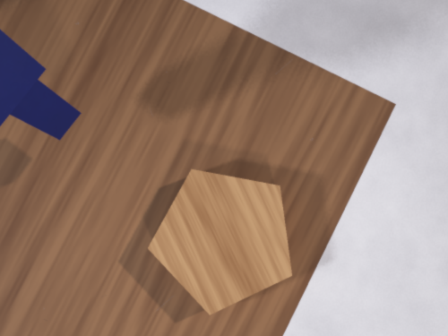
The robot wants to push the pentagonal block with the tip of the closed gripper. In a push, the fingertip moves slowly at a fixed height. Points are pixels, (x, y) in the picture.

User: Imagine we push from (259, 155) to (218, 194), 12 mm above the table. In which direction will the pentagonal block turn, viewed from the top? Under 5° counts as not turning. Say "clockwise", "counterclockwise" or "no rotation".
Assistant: counterclockwise
